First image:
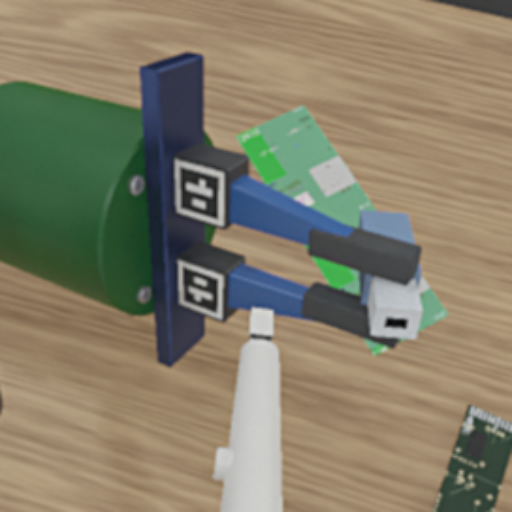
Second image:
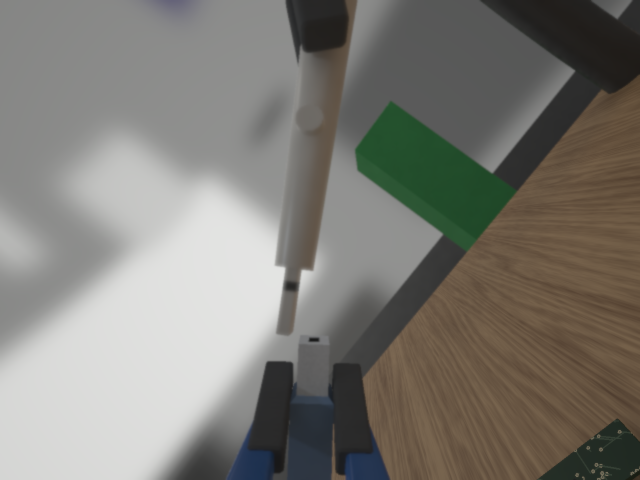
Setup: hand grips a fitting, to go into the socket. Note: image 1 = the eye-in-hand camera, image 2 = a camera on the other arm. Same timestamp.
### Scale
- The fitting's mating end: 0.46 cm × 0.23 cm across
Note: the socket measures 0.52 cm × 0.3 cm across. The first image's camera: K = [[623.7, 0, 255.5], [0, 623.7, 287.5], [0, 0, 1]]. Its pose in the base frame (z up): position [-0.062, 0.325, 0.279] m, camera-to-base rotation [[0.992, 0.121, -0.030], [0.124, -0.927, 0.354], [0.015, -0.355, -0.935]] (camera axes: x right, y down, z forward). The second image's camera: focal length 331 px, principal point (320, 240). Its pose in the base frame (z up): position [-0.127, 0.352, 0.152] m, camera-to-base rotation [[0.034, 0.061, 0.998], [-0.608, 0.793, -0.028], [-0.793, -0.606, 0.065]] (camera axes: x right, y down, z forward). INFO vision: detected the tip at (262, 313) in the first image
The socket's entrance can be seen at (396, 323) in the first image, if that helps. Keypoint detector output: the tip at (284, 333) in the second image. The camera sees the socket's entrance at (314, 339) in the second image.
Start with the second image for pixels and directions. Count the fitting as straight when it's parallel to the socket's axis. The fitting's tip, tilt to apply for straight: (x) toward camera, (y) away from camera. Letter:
y
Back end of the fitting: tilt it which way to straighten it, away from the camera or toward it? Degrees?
Toward the camera, 3°
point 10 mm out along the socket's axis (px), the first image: (400, 350)
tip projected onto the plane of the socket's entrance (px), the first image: (265, 292)
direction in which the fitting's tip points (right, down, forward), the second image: [-0.13, 0.98, -0.11]
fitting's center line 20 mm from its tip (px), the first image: (258, 382)
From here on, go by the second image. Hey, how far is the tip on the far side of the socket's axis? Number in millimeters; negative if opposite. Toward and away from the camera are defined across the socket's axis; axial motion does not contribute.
-30
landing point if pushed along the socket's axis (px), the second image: (282, 378)
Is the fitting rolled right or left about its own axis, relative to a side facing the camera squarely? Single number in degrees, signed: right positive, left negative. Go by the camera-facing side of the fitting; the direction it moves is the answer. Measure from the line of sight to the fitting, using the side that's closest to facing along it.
-10
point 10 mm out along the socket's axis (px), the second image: (315, 303)
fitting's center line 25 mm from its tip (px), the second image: (303, 202)
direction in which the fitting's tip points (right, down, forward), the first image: [0.04, -0.63, 0.77]
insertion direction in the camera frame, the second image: [-0.03, 1.00, -0.06]
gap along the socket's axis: 8 mm
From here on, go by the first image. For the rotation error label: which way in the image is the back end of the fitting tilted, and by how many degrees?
Right, 2°
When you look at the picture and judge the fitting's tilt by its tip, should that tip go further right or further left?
The tip should go further right.
